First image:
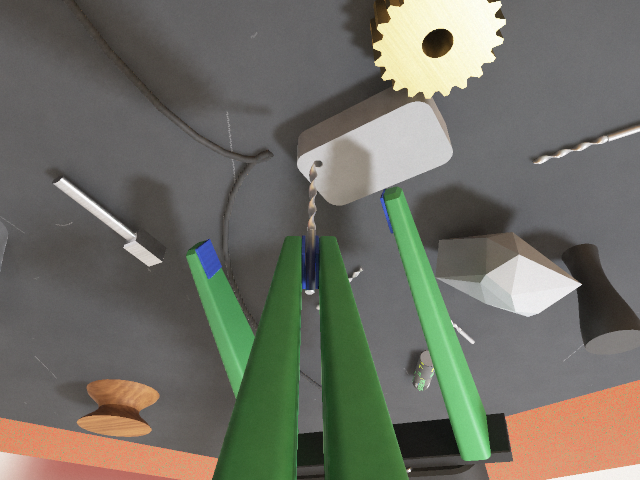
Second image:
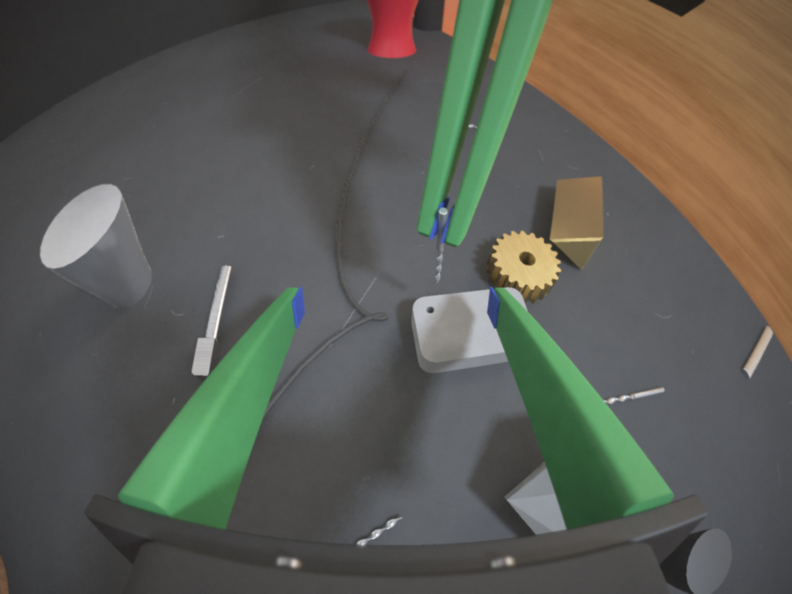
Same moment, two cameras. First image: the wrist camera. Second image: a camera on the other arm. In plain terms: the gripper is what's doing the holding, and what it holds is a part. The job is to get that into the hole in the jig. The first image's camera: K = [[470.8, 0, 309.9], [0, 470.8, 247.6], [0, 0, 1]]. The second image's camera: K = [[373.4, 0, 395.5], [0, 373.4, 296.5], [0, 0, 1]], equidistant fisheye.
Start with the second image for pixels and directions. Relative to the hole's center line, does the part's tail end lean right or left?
left
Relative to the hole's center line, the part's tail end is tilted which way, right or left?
left
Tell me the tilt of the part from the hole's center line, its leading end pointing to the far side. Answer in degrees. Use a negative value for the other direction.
6
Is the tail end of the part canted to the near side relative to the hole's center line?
yes
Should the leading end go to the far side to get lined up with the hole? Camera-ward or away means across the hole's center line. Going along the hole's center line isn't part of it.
no
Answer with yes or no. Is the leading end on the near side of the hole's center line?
no
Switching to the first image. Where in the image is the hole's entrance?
(317,164)
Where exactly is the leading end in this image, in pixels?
(313,166)
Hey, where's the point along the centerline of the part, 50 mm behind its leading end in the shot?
(309,284)
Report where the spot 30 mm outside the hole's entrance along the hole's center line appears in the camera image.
(317,219)
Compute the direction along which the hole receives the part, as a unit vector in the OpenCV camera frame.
[0.01, -0.80, 0.60]
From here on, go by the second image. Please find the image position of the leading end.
(436,281)
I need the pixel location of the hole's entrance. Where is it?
(430,309)
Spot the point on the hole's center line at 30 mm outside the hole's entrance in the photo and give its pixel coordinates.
(437,274)
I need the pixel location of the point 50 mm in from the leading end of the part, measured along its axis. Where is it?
(442,215)
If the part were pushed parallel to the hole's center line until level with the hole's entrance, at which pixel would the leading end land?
(433,294)
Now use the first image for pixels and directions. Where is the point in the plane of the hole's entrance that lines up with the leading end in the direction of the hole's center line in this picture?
(313,146)
